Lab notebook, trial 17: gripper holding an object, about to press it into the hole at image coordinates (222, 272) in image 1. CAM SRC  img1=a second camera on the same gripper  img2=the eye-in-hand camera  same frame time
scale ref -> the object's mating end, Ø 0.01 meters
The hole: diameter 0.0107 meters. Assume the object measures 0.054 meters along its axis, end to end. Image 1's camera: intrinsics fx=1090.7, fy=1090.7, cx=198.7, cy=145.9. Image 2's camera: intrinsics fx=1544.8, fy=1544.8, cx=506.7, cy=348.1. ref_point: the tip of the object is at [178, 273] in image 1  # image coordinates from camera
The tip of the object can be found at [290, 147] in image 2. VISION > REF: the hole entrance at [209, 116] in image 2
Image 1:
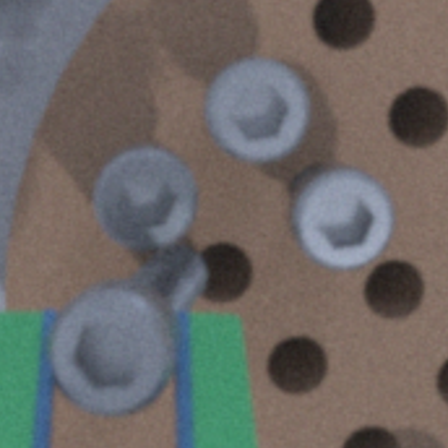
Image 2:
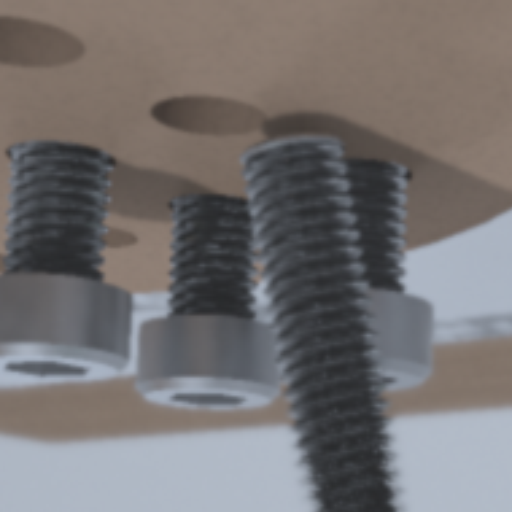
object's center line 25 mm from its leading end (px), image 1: [151, 304]
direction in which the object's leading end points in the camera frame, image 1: [0.14, -0.06, 0.99]
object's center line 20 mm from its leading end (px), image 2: [329, 358]
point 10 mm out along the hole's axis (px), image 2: [204, 220]
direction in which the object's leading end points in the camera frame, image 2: [-0.19, -0.98, 0.11]
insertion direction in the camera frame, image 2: [0.01, -0.98, 0.20]
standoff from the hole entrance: 2.6 mm
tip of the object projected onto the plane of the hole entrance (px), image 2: [291, 120]
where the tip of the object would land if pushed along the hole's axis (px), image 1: [177, 269]
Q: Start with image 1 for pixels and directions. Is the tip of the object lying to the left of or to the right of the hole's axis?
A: left
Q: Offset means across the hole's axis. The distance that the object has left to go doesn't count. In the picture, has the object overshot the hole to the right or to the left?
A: It has overshot to the left.
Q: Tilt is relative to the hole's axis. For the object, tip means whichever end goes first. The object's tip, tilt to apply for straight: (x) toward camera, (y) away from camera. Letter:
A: x
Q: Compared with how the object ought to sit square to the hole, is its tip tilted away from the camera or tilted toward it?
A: Away from the camera
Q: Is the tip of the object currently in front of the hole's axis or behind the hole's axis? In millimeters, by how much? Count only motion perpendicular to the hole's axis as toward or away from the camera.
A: in front, 2.6 mm
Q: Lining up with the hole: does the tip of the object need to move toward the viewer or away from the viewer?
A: away
